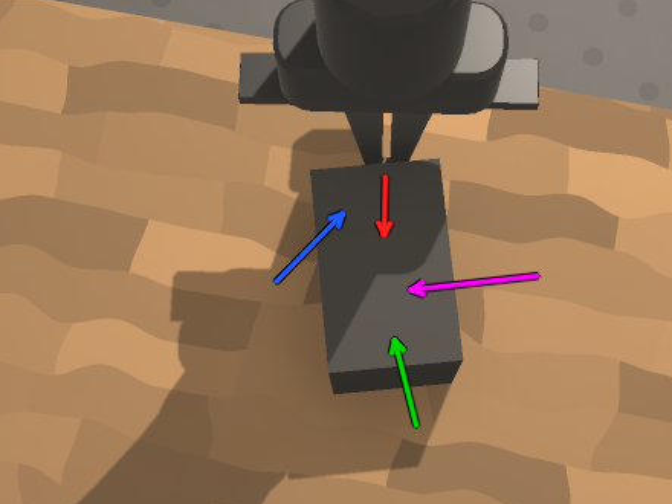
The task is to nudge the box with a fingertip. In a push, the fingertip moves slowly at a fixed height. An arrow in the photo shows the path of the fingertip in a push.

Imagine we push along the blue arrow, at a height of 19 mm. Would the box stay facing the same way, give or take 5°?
No.
